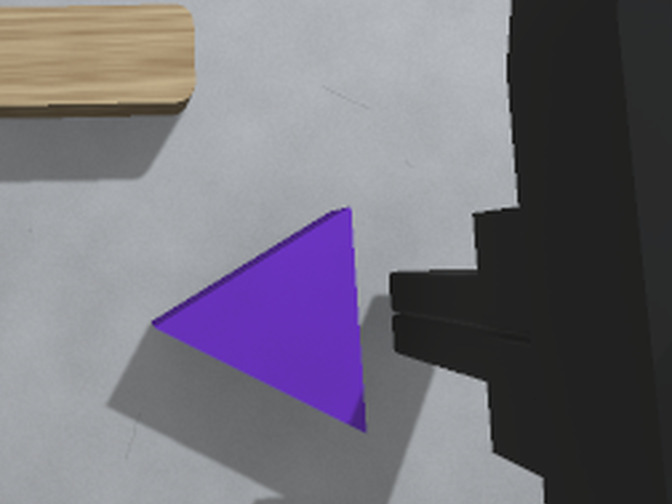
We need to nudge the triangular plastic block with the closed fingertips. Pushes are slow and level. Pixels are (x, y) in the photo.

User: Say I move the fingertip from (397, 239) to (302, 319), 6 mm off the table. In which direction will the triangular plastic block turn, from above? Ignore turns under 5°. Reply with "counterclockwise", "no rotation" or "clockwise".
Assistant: no rotation
